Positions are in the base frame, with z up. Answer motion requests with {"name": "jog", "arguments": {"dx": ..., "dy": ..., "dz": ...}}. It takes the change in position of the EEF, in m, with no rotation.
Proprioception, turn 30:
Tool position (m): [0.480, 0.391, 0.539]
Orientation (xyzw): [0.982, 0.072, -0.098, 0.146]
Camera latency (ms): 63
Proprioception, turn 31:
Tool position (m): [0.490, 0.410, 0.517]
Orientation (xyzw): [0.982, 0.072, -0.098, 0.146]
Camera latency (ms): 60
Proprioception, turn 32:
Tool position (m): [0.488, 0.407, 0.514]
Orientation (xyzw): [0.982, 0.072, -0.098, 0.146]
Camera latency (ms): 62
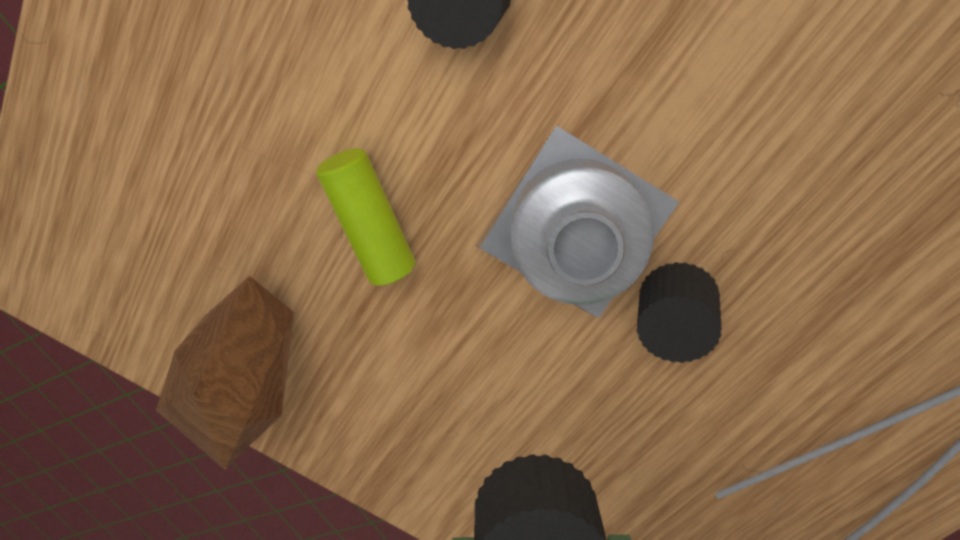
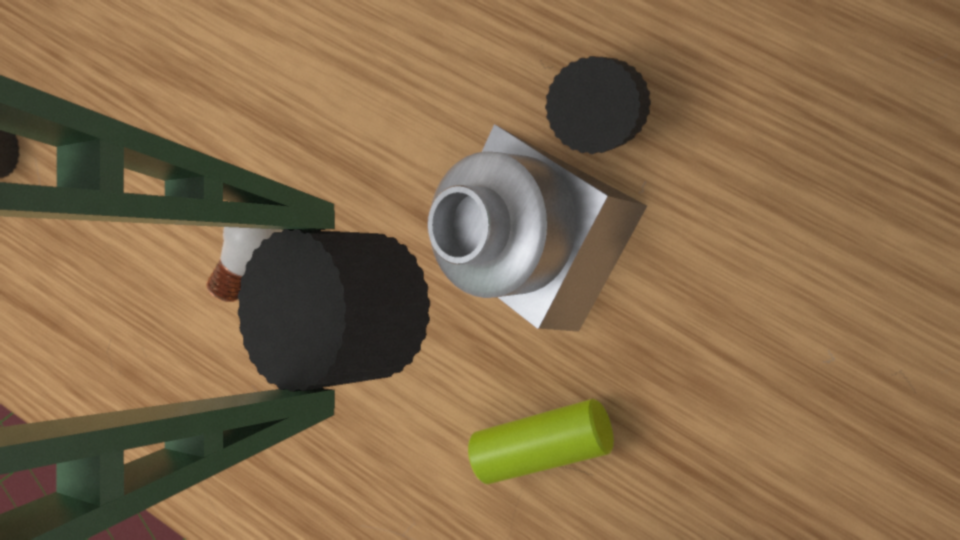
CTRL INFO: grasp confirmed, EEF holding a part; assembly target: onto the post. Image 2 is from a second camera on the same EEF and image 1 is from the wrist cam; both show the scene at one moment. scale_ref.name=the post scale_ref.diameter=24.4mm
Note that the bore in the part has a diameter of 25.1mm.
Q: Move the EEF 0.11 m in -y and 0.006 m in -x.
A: {"name": "jog", "arguments": {"dx": -0.006, "dy": -0.110, "dz": 0.000}}
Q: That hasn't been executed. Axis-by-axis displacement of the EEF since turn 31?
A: [-0.002, -0.003, -0.003]
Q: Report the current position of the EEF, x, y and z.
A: [0.488, 0.407, 0.514]
